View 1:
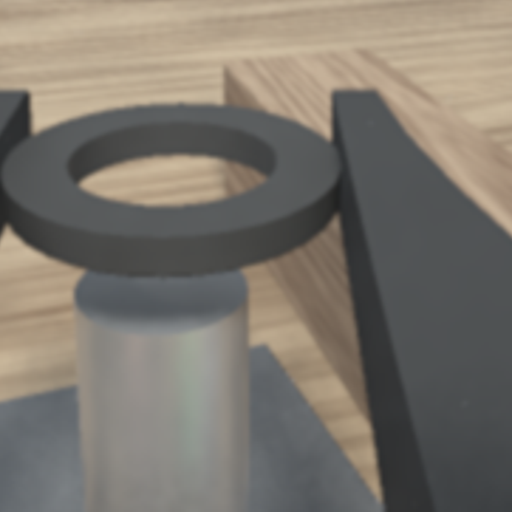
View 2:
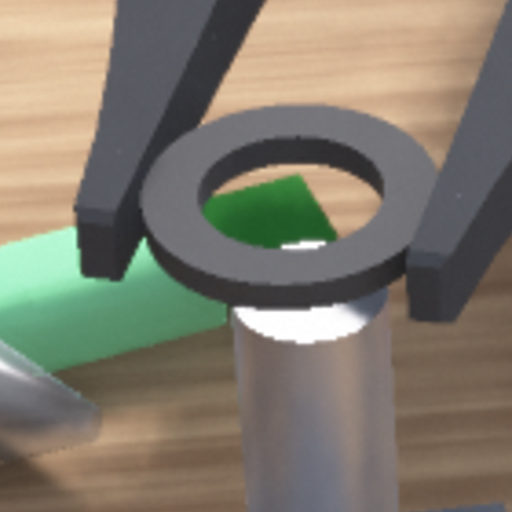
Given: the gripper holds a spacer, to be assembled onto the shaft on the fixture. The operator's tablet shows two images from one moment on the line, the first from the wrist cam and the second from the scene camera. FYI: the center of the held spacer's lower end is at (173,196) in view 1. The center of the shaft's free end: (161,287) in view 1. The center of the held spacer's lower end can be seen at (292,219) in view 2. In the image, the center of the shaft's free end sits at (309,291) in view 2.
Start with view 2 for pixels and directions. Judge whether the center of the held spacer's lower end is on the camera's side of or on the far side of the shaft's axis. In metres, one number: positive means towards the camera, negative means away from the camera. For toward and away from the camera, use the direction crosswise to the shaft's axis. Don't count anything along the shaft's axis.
-0.0004
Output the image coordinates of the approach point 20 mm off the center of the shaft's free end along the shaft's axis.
(302,165)
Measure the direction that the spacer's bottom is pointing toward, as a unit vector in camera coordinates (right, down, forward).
[-0.02, 0.80, 0.60]
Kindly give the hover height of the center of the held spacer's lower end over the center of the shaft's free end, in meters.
0.0112 m
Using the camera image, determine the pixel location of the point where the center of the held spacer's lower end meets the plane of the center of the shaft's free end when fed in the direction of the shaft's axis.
(297,290)
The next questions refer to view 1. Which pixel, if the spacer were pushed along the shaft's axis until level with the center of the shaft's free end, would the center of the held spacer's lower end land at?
(175,287)
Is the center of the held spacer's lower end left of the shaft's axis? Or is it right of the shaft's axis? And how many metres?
Right, 0.0016 m
